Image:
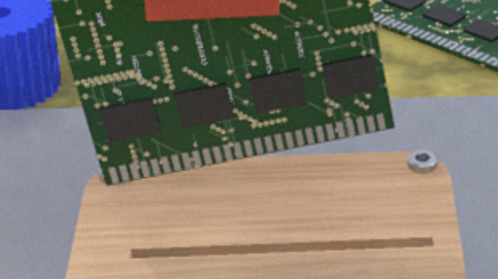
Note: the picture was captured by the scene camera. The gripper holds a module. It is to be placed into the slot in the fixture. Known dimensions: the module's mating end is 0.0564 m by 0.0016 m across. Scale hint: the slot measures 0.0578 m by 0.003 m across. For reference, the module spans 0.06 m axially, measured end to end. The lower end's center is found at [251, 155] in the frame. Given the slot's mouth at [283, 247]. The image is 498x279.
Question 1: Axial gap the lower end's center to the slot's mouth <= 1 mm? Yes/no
No

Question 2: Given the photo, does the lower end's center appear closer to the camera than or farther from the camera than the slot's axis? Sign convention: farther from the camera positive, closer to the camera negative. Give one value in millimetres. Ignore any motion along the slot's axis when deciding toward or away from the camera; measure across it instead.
10.7

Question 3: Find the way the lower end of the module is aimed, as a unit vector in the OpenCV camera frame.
[0.13, 0.88, 0.46]

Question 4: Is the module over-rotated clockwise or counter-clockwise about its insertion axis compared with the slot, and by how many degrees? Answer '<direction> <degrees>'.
counter-clockwise 3

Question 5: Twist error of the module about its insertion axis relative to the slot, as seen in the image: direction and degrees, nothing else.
counterclockwise 3°

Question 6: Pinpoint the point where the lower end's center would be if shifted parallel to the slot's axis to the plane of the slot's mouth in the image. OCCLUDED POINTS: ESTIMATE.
[254, 216]

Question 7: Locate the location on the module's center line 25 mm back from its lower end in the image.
[224, 45]

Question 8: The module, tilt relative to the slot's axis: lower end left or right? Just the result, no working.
Right

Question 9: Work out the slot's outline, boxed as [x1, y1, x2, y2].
[129, 237, 433, 258]

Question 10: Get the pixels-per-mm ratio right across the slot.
5.2

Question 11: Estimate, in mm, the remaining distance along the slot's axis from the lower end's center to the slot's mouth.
14.5 mm

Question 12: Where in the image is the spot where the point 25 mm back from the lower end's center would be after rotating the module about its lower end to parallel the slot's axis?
[246, 42]

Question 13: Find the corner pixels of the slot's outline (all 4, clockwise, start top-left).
[131, 249], [432, 237], [433, 246], [129, 258]
